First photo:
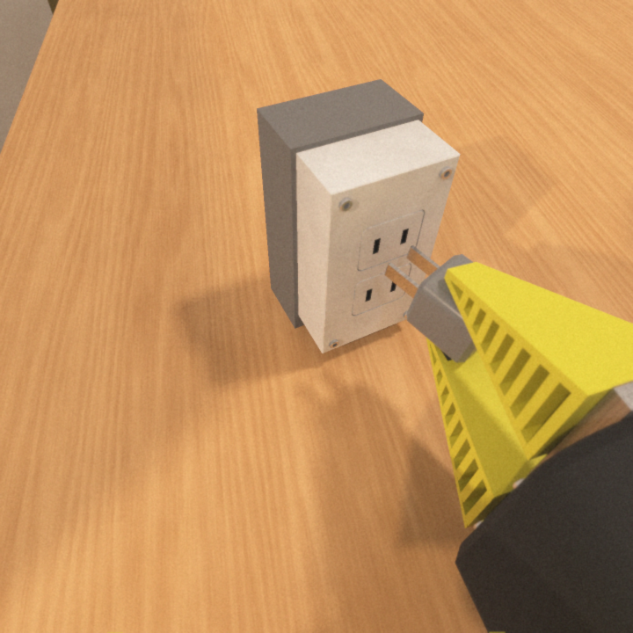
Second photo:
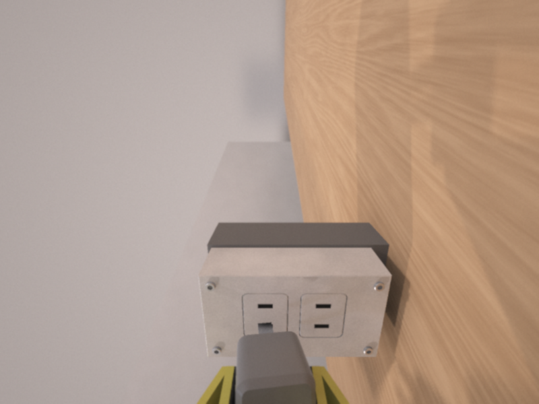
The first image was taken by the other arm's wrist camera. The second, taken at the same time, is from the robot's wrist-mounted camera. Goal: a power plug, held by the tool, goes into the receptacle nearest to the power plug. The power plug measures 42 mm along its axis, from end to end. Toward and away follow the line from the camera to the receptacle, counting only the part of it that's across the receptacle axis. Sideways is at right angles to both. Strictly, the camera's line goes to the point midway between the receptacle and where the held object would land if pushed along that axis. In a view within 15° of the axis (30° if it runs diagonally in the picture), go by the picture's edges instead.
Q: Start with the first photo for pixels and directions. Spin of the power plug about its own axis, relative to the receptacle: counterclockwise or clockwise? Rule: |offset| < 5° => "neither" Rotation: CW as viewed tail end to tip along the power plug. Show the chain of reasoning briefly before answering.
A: Across its tip, its midline runs from (385, 269) to (410, 250)
Matched to the receptacle, that would run from (385, 269) to (410, 250)
So it's rolled about 0°
So: neither
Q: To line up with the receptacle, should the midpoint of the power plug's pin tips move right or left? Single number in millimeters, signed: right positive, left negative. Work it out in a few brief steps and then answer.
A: Tip at (398, 259), receptacle at (390, 241)
Gap along the axis ≈ 9.8 mm
Pushed straight in, it lands at (384, 243)
Its miss has a component of 6.2 px left
Scale that way ≈ 2.65 px/mm
Offset = 6.2 / 2.65 = 2.3 mm
So: 2.3
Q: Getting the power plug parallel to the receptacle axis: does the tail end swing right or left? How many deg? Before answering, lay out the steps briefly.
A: Tip at (398, 259)
20 mm back along its center line: (439, 292)
If it were straight, that would be at (429, 295)
The difference has a component of 9.8 px right
At about 2.89 px/mm, that's 9.8 / 2.89 = 3.4 mm
Its tail end leans asin(3.4 / 20) = 10° that way, so its tip points left
So: left, 10°
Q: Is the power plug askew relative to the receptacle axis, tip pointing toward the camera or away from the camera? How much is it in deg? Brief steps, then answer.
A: If it were straight, the power plug would be seen about 57° from end-on
It's seen about 73° from end-on
Its tail end leans 73 - 57 = 16° away from the camera, so its tip points toward the camera
So: toward, 16°
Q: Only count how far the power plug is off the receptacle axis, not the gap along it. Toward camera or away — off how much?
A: 1.7 mm toward the camera.
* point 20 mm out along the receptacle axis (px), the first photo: (420, 275)
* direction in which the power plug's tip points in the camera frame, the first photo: [-0.68, -0.64, 0.36]
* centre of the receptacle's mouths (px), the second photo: (265, 316)
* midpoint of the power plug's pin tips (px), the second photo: (264, 337)
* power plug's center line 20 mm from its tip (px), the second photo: (269, 367)
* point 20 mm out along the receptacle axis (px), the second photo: (264, 352)
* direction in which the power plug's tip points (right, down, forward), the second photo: [-0.12, -0.03, 0.99]
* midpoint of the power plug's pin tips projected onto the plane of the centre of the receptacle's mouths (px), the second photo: (265, 320)
